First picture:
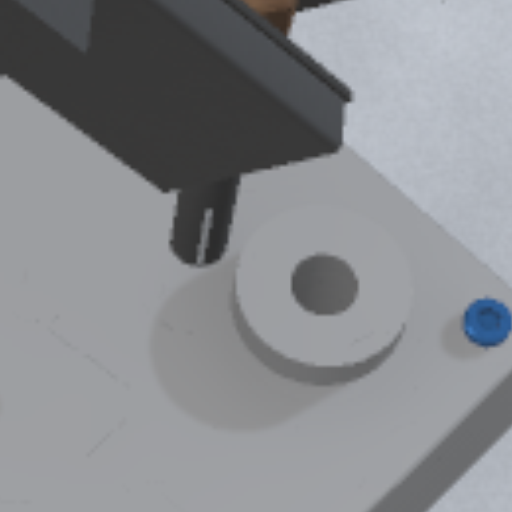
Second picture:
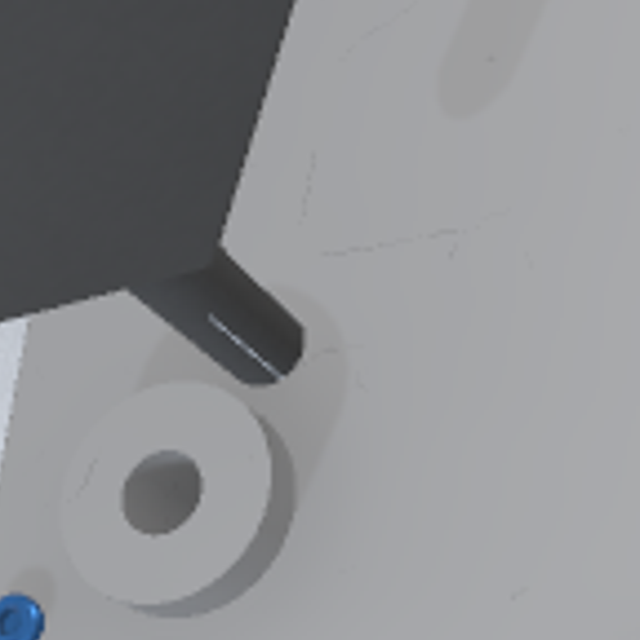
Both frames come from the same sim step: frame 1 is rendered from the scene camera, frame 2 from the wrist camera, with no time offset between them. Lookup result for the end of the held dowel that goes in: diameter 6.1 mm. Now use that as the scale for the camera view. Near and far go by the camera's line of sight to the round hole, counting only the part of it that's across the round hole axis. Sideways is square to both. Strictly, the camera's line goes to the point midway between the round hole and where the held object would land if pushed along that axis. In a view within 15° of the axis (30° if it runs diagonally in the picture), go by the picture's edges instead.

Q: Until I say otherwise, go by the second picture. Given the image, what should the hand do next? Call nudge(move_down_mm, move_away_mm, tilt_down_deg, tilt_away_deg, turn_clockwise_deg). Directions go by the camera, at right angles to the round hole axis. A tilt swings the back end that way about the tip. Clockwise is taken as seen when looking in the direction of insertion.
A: nudge(13.5, 4.6, 0, 1, 0)
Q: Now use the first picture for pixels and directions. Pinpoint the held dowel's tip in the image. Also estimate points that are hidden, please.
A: [197, 244]
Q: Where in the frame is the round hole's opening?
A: [324, 285]
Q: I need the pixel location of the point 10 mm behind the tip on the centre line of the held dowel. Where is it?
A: [205, 200]
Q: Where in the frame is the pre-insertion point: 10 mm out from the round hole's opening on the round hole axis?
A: [336, 244]
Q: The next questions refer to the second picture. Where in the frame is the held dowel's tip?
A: [269, 350]
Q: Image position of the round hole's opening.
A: [161, 492]
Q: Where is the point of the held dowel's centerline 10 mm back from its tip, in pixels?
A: [215, 303]
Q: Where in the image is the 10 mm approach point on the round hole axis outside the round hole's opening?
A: [103, 457]
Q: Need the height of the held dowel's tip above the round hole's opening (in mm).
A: 7.2
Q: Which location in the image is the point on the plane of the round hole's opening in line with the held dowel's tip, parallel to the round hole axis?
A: [307, 382]
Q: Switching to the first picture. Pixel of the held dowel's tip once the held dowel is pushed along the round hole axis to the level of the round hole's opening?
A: [191, 273]
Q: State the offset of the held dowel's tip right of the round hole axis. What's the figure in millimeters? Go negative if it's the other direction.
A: -14.0
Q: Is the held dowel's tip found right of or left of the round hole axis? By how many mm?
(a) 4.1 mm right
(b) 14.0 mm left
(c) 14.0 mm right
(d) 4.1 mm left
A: b
